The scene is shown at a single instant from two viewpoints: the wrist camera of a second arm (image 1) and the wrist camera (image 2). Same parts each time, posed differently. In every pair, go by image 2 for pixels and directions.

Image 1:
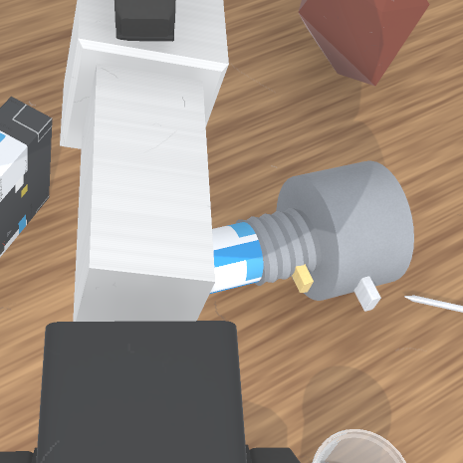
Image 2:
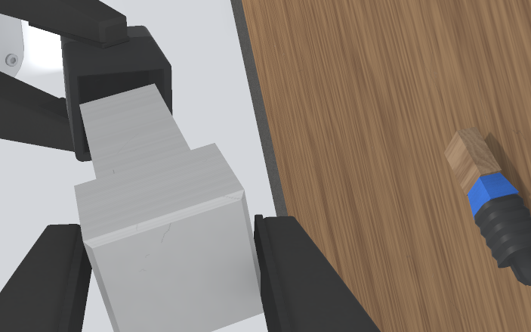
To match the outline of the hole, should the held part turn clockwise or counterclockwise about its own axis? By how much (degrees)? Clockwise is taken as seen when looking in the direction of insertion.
Clockwise, 11°
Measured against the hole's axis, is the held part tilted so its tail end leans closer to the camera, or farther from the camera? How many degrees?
0°
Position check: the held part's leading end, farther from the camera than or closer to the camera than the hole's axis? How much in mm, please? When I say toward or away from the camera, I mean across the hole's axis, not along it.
Closer, 0.2 mm
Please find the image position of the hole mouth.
[123, 112]
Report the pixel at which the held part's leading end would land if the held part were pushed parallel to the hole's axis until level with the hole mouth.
[120, 112]

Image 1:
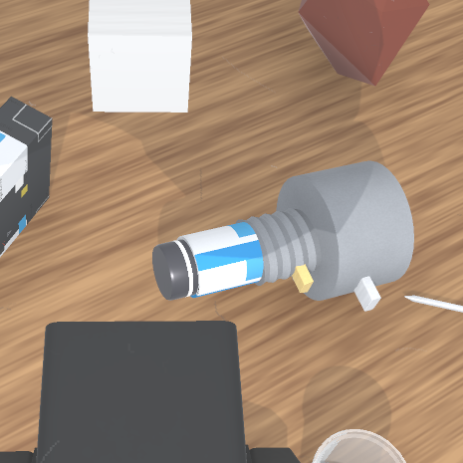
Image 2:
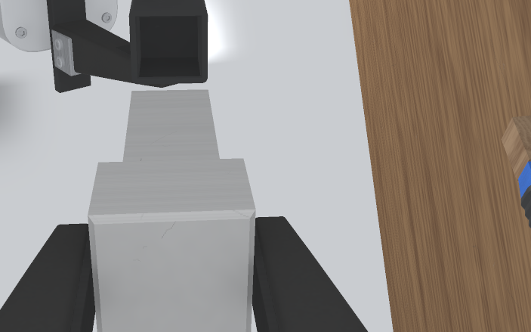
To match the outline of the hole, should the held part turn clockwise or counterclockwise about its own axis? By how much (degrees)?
0°
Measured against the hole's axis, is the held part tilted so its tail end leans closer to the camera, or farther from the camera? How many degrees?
0°
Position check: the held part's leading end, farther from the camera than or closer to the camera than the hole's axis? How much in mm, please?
0.0 mm
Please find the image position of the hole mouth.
[169, 47]
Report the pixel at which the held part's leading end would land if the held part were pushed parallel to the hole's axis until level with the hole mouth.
[169, 47]

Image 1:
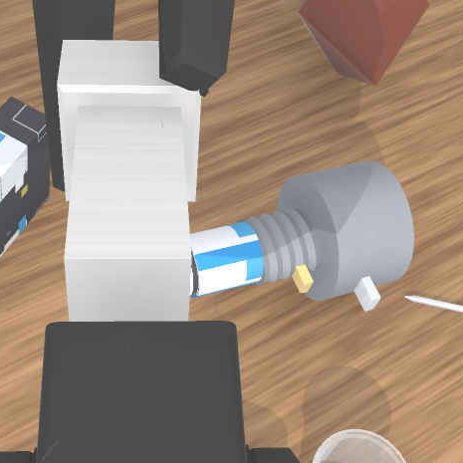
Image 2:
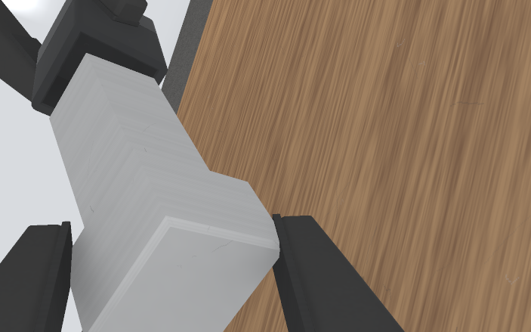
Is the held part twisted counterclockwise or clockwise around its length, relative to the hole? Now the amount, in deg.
0°
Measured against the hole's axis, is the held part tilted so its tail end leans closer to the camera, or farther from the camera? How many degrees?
Farther, 7°
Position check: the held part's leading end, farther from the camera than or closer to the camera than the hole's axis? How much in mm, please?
Closer, 2.0 mm
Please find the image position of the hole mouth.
[100, 86]
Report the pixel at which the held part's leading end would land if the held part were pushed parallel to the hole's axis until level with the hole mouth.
[101, 79]

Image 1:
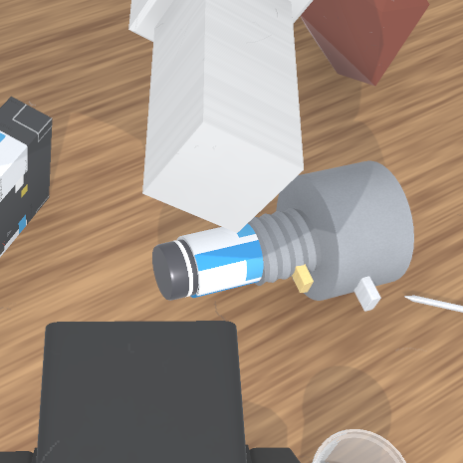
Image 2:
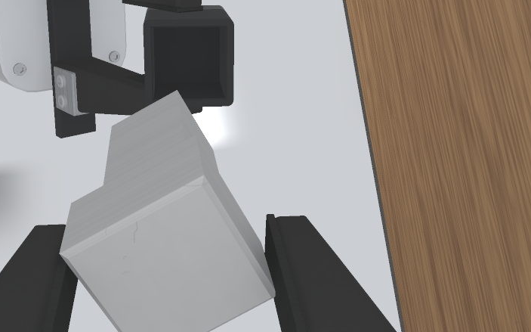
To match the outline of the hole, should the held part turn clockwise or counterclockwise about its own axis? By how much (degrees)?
Clockwise, 29°
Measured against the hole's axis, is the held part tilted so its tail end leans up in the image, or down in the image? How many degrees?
Down, 3°
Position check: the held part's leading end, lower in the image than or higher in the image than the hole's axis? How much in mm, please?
Lower, 12.5 mm
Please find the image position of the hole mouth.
[189, 63]
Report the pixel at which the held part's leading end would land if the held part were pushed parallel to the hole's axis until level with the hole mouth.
[163, 107]
